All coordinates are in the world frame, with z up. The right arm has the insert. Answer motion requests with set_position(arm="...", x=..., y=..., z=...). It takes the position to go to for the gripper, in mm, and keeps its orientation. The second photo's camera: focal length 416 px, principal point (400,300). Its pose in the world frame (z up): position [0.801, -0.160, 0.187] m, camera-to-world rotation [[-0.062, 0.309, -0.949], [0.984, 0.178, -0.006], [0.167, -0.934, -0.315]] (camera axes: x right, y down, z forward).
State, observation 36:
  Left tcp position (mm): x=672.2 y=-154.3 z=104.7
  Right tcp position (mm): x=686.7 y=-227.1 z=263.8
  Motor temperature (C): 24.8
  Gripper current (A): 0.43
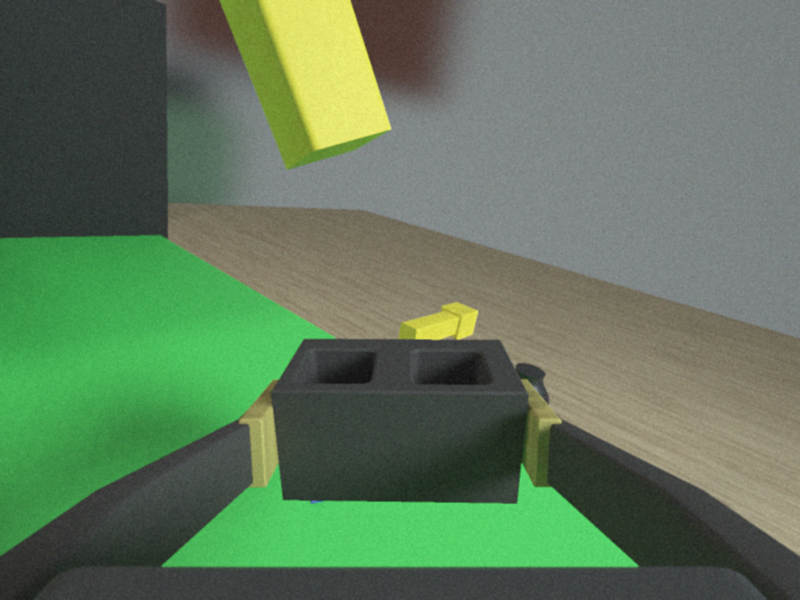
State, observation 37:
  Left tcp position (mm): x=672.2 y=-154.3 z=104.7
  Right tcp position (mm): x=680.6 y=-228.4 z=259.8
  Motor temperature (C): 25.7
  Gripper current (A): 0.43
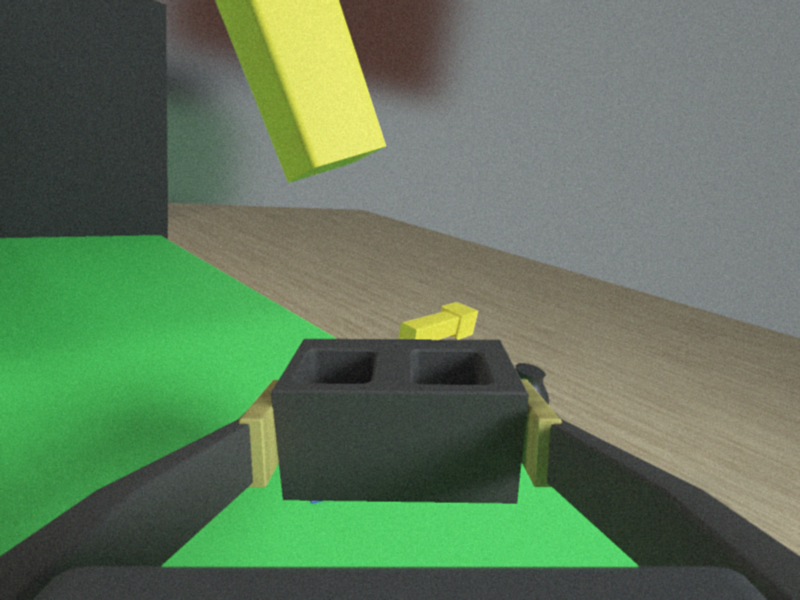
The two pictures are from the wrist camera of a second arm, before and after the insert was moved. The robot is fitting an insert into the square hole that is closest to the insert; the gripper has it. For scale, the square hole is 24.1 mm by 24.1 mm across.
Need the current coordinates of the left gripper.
x=672.2 y=-154.3 z=104.7

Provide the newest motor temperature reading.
25.7 C

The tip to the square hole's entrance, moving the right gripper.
set_position(arm="right", x=675.1, y=-221.3, z=197.1)
